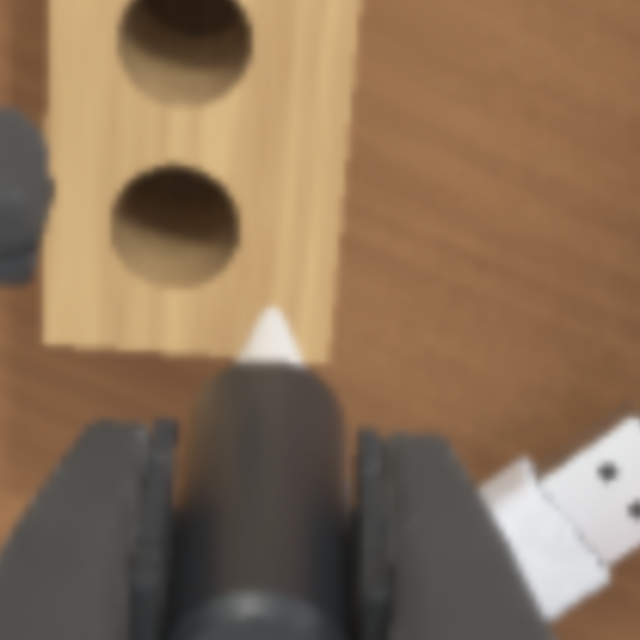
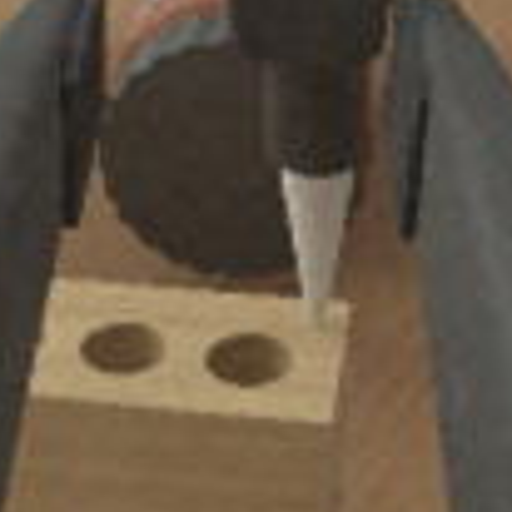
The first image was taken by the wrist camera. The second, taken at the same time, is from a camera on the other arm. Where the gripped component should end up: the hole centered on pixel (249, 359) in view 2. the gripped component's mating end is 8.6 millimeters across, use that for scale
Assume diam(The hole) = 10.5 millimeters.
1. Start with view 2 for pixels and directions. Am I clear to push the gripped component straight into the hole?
Not yet. Shift the gripped component 8.0 mm to the left and 7.3 mm nearer to the camera. Then slide it straight in.
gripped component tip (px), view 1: [271, 318]
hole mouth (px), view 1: [174, 227]
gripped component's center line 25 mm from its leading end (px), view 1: [266, 439]
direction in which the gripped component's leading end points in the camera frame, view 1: [0.02, -0.42, 0.91]
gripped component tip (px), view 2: [316, 322]
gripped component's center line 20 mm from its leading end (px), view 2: [317, 179]
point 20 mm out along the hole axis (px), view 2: [248, 214]
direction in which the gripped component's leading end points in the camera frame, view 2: [0.02, 0.91, 0.42]
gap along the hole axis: 0.2 mm
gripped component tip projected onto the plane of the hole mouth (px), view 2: [316, 323]
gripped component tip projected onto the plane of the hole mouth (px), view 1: [271, 317]
